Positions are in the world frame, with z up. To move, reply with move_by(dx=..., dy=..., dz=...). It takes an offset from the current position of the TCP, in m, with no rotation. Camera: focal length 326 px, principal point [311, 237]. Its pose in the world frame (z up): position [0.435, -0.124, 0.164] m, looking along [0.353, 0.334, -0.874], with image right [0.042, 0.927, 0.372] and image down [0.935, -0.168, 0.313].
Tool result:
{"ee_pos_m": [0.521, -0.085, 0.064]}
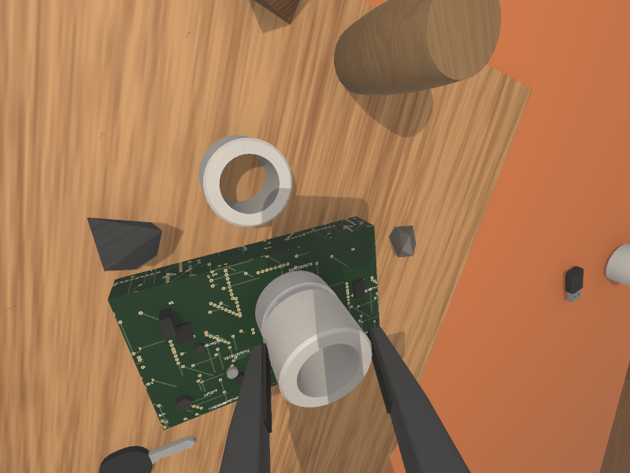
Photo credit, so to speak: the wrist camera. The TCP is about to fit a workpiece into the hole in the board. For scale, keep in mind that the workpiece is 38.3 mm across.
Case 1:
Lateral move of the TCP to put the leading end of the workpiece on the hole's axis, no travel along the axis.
move_by(dx=0.008, dy=0.004, dz=0.000)
